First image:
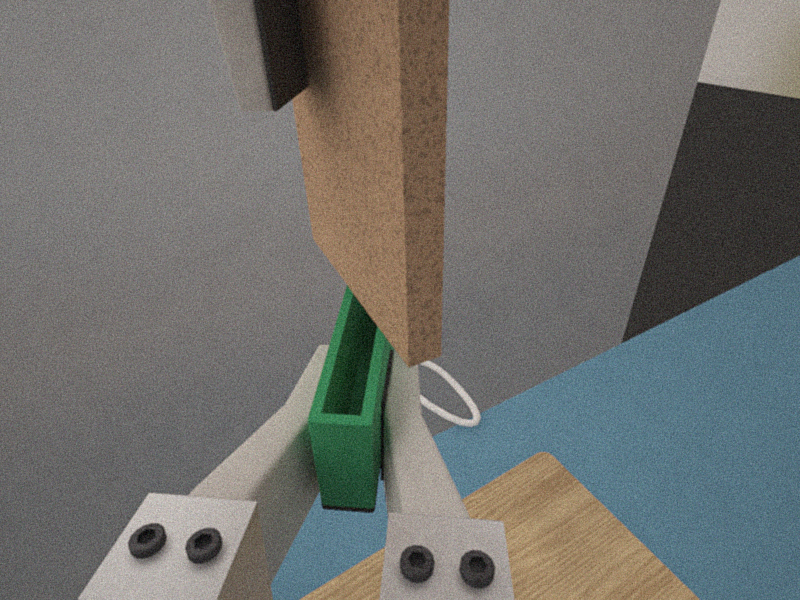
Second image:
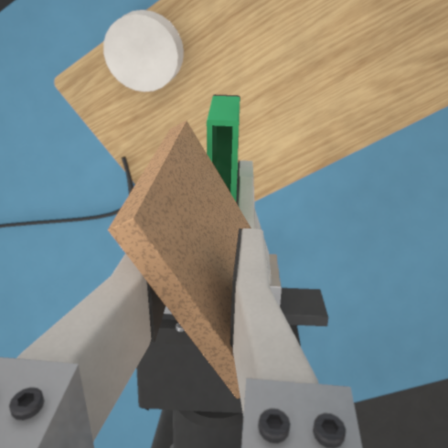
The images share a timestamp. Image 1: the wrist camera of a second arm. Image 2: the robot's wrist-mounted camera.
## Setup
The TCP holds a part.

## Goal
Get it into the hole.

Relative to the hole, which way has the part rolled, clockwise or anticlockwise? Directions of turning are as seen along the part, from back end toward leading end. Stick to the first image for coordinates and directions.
anticlockwise

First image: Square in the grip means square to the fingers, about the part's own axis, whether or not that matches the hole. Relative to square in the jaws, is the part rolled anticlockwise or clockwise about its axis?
anticlockwise

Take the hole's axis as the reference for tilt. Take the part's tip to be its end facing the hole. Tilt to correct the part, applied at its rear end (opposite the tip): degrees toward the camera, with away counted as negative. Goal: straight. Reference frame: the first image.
3°

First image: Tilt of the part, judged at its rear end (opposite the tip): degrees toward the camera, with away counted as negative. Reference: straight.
-3°

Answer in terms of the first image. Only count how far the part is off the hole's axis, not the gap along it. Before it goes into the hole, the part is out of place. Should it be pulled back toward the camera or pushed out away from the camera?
Pulled back

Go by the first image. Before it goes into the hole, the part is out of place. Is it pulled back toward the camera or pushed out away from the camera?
Pushed out

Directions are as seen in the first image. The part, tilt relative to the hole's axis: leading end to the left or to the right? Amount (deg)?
right, 2 degrees

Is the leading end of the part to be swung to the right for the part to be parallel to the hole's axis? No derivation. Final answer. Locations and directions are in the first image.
no

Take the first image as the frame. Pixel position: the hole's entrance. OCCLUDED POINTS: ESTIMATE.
(364, 311)

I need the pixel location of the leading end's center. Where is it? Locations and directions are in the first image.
(364, 286)

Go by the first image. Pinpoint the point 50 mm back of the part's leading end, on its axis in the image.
(343, 41)

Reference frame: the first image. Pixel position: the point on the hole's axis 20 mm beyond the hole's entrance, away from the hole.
(360, 233)

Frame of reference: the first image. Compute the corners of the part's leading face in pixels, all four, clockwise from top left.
(313, 239), (336, 234), (441, 357), (408, 368)

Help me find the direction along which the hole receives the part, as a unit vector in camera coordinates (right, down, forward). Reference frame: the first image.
[-0.01, 0.80, 0.60]

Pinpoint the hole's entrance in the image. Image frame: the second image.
(221, 198)

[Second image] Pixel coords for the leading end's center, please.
(219, 192)

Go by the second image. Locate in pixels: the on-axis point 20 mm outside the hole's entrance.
(217, 228)

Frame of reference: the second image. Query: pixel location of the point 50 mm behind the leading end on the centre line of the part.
(199, 280)

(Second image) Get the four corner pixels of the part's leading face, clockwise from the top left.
(170, 128), (186, 120), (263, 248), (248, 254)

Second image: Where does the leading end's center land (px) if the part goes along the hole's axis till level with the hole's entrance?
(220, 187)

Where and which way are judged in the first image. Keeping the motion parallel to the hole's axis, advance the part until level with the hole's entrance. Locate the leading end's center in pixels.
(365, 298)
